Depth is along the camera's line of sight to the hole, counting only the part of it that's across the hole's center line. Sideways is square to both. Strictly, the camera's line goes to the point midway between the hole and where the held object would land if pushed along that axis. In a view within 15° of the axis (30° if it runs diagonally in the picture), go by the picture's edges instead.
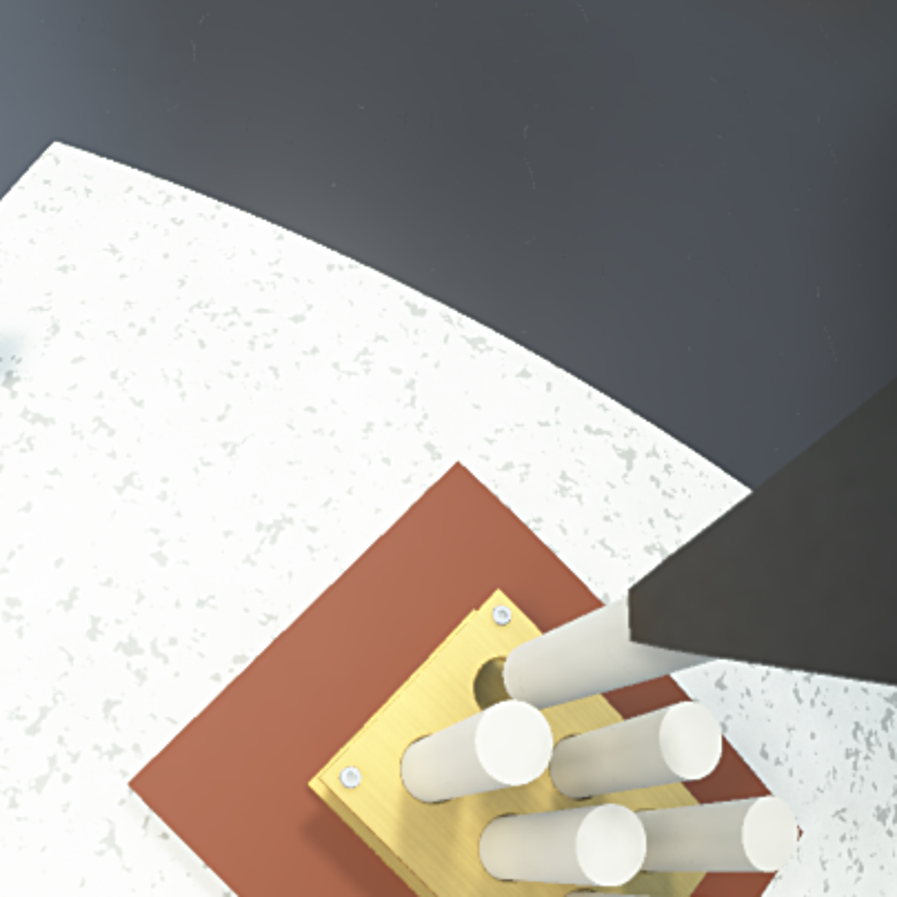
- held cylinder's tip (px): x=533, y=676
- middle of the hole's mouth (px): x=504, y=689
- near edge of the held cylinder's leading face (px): x=506, y=690
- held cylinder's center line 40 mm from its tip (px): x=615, y=646
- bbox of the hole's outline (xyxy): [475, 658, 534, 721]
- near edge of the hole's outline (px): x=478, y=703
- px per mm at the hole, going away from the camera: 3.3
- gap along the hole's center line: 22.7 mm
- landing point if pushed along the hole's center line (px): x=501, y=692
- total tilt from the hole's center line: 3°
